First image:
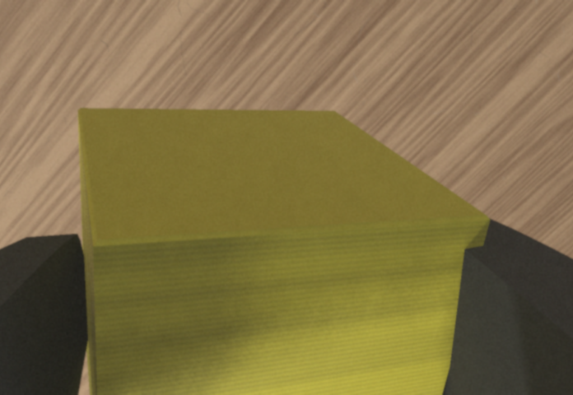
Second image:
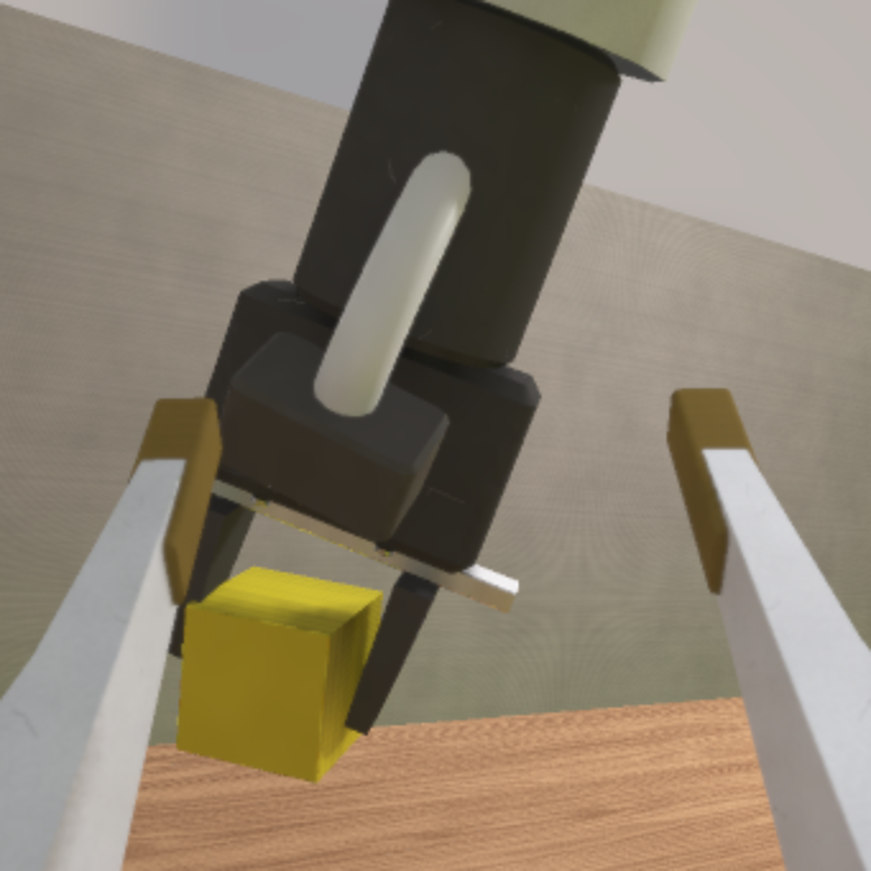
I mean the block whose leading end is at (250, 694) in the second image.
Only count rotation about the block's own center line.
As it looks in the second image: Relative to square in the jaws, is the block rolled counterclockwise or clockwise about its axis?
Counterclockwise
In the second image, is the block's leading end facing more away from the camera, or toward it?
Toward
